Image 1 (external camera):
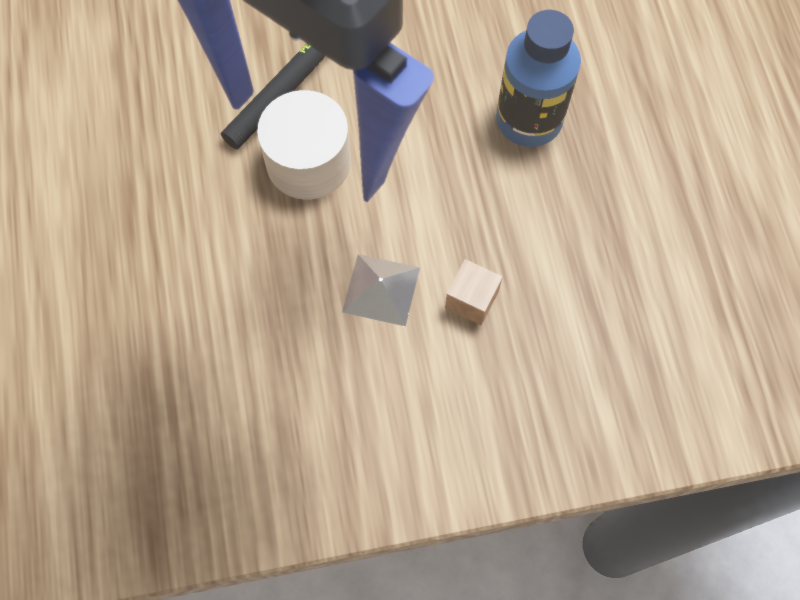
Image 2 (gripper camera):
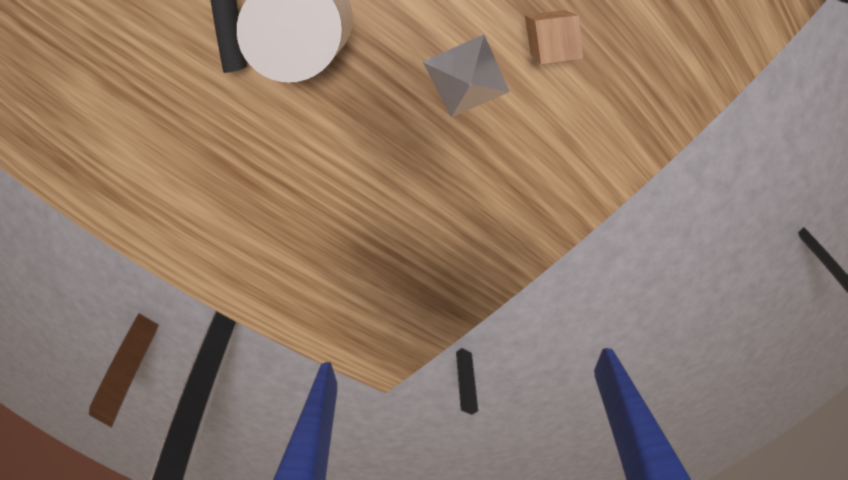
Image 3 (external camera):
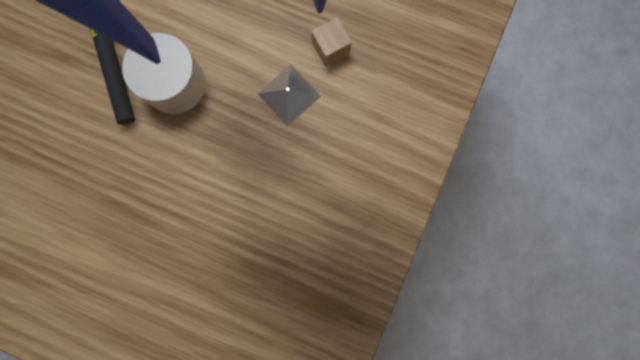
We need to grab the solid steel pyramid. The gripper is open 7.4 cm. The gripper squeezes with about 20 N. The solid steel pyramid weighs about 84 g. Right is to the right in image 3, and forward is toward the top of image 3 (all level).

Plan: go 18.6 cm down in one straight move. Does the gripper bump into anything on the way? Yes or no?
No
